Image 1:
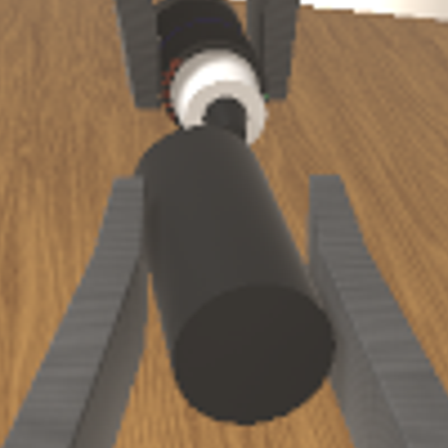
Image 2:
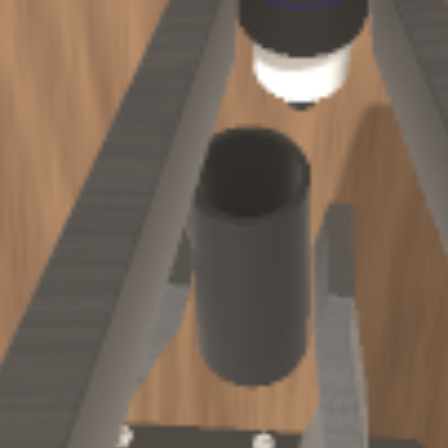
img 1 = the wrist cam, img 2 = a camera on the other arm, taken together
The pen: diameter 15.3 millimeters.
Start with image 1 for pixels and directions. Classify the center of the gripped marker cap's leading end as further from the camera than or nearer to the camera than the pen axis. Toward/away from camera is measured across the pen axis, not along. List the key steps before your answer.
Image 1: leading end at (197, 185), pen at (232, 136)
Image 2: leading end at (247, 174), pen at (301, 98)
Let g be the gap along the axis, d the offset away from image 1's camera, and s the offset to the right in image 1
s ≈ -7.8 mm
In image 1 it looks 4.8 mm out along the axis: 0.45 g + 0.89 d + 0.03 s = 4.8
In image 2 it looks 11.8 mm out along the axis: 0.65 g - 0.73 d + 0.21 s = 11.8
Solving: g = 17.2 mm, d = -3.1 mm
=> Nearer
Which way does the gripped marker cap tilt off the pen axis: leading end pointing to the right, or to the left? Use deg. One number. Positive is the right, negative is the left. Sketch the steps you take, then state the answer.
Leading end at (197, 185)
30 mm back along its center line: (231, 288)
If it were straight, that would be at (230, 289)
The difference has a component of 1.2 px to the right
At about 7.7 px/mm, that's 1.2 / 7.7 = 0.2 mm
Its back end leans asin(0.2 / 30) = 0° that way
=> 0
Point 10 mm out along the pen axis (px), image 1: (243, 163)
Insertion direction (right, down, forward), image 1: [-0.16, -0.42, 0.90]
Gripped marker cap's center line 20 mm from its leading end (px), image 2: (250, 249)
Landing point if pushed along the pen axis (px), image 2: (245, 101)
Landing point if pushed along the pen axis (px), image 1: (181, 137)
